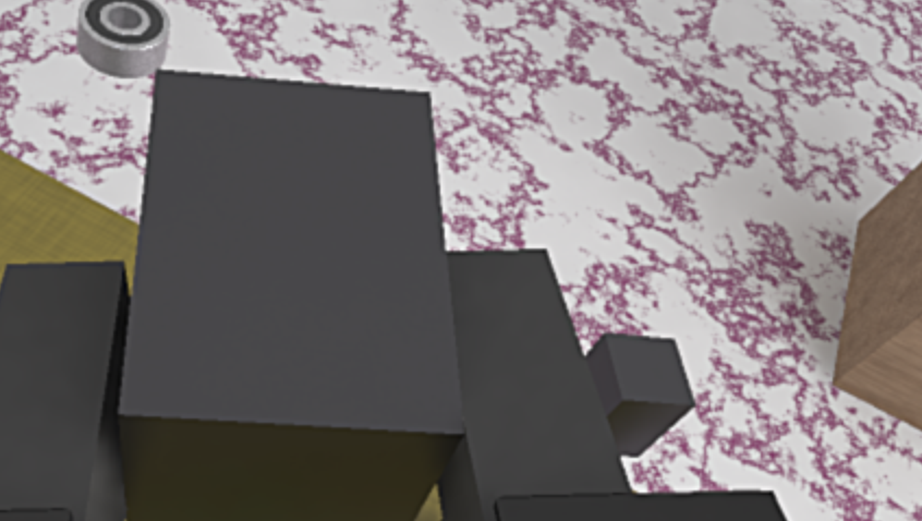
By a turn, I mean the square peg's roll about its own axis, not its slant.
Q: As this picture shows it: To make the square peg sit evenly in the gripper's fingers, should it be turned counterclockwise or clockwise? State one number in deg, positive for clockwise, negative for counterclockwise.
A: -7

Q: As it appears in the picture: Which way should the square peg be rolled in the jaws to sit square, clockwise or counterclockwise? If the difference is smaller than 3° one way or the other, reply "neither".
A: counterclockwise

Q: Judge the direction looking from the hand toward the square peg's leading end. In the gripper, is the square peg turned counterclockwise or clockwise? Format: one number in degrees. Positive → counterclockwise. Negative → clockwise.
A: -7

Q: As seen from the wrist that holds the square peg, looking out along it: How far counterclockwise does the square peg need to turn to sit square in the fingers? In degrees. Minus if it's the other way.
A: +7
